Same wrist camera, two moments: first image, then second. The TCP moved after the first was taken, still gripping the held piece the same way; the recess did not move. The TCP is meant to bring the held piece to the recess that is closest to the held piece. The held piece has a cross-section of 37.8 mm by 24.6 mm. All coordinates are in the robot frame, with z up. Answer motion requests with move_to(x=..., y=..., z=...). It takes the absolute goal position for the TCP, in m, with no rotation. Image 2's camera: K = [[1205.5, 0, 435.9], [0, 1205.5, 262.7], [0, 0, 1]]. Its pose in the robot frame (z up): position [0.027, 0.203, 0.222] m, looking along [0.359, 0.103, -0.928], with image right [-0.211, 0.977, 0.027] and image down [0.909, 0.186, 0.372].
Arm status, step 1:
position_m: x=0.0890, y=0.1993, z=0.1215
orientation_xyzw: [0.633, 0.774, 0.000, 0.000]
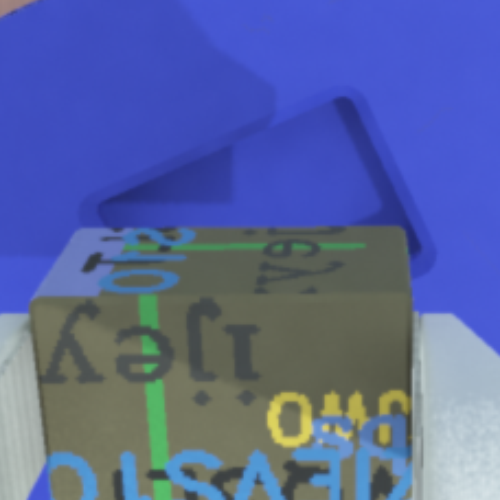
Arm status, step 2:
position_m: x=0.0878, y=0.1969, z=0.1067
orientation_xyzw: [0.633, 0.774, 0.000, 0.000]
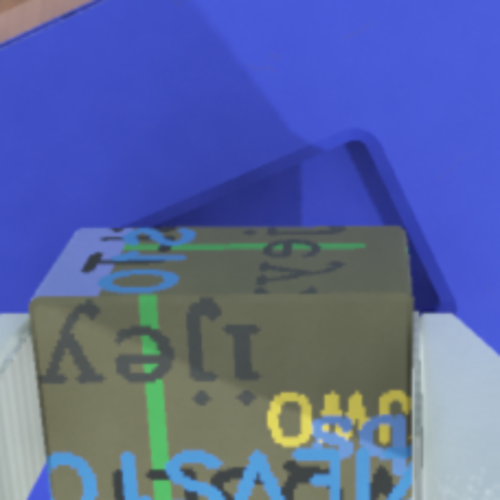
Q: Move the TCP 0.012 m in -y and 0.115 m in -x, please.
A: move_to(x=-0.0272, y=0.1849, z=0.1067)
